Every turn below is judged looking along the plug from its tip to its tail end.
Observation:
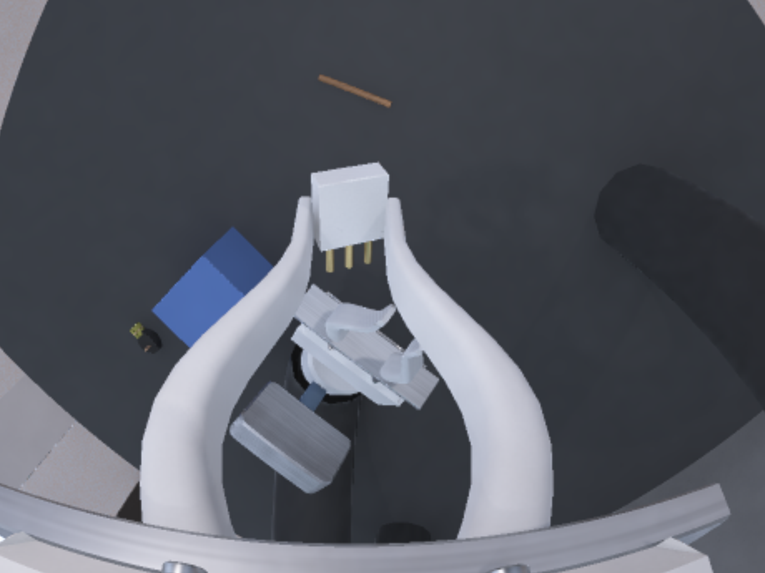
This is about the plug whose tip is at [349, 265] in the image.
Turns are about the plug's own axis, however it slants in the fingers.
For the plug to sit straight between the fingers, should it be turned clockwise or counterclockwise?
counterclockwise

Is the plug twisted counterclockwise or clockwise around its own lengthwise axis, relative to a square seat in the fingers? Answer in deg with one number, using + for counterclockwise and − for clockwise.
-20
